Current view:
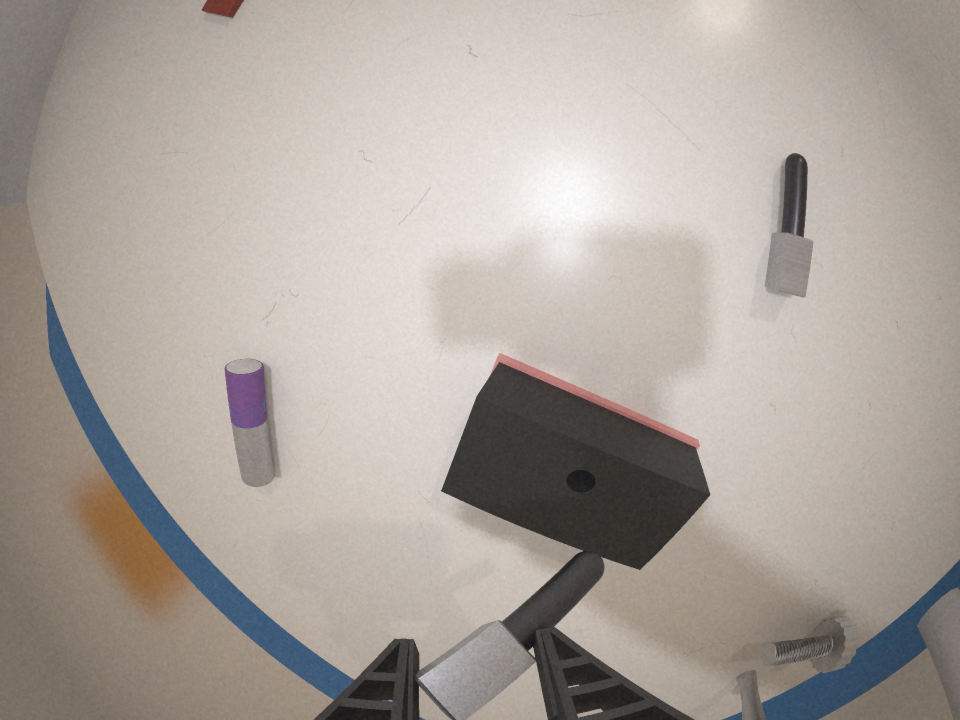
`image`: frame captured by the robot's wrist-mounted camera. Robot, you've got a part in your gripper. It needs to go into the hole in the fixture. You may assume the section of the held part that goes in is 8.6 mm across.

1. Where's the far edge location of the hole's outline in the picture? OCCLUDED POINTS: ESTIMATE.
[580, 492]
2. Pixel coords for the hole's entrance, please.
[580, 481]
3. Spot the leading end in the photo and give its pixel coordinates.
[596, 557]
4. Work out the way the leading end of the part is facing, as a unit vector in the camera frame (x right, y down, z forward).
[0.74, -0.32, 0.59]
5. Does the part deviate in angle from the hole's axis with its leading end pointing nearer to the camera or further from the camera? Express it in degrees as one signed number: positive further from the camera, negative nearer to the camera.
-1
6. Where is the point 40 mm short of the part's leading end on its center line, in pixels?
[470, 672]
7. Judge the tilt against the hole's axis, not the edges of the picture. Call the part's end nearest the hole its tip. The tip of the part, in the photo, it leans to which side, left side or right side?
right
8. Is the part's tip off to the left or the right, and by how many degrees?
The right, 32°
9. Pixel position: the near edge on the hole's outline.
[581, 470]
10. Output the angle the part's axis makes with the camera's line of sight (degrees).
57°
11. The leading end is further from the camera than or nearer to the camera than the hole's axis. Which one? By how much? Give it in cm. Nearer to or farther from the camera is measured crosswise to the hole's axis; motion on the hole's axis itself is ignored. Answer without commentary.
nearer, 0.35 cm
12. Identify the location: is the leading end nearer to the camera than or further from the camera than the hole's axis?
nearer
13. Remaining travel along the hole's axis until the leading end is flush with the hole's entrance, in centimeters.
3.34 cm
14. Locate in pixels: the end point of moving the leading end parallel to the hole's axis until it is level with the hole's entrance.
[601, 473]
